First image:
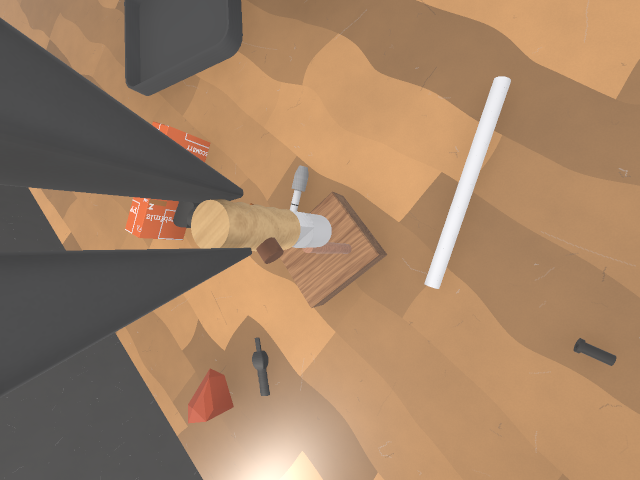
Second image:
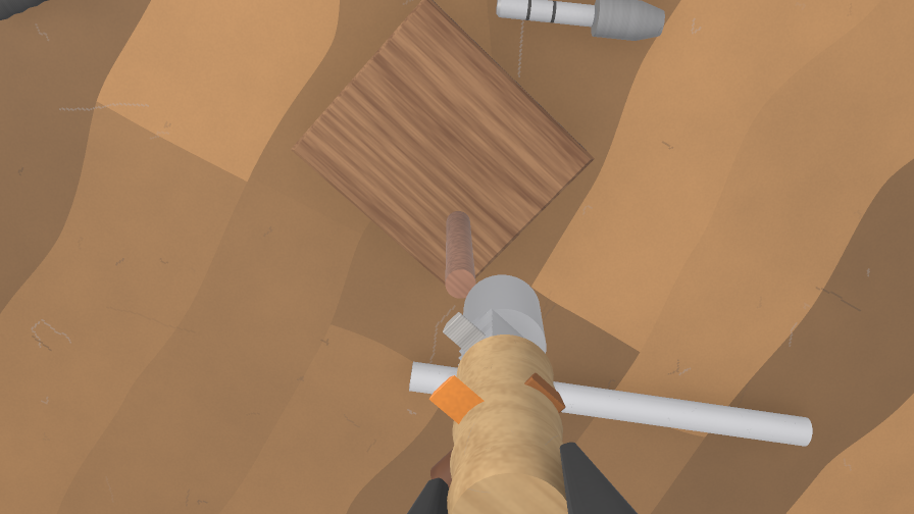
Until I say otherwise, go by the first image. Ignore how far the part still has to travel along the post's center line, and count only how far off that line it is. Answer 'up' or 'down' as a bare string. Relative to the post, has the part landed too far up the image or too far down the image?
up
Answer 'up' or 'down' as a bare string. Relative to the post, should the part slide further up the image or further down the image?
down
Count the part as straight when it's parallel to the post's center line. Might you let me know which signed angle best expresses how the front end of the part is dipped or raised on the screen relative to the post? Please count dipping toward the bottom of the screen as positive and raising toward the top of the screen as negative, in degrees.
-3°
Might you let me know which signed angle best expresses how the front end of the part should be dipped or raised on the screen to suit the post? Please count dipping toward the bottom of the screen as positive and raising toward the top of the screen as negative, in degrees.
+3°
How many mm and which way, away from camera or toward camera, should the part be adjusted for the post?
6.4 mm away from the camera.
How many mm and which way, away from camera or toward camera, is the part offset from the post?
6.4 mm toward the camera.
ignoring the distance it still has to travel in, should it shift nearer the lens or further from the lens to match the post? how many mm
further from the lens, 6.4 mm
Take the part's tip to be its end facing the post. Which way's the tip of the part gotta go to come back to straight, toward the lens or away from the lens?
Toward
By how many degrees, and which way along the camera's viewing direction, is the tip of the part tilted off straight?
2° away from the camera
